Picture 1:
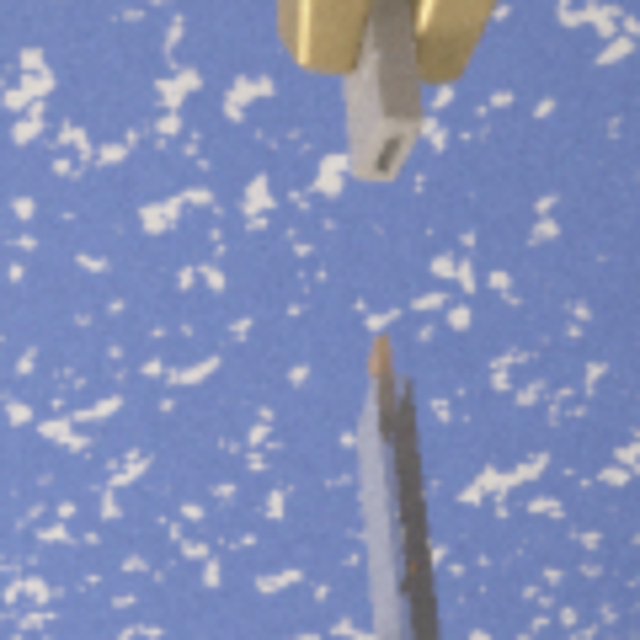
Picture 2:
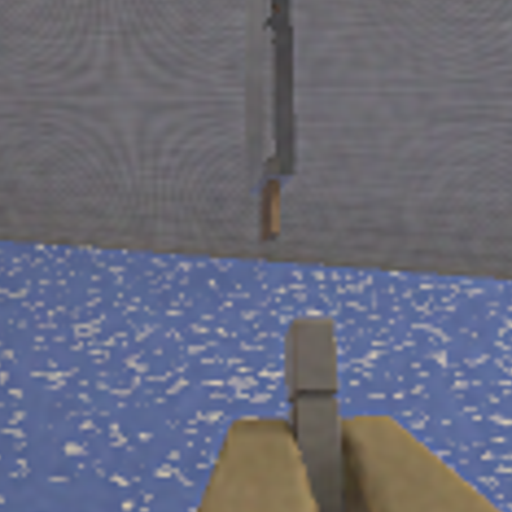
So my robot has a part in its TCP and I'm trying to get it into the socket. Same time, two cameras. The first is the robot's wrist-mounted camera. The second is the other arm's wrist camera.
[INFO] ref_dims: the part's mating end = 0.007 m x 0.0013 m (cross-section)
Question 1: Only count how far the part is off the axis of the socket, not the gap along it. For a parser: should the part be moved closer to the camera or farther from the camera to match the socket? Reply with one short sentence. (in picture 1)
It should be moved closer to the camera.
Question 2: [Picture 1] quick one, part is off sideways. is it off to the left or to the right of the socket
to the left
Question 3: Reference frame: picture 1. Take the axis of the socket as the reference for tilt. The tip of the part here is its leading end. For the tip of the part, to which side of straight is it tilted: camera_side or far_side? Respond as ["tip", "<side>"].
["tip", "far_side"]
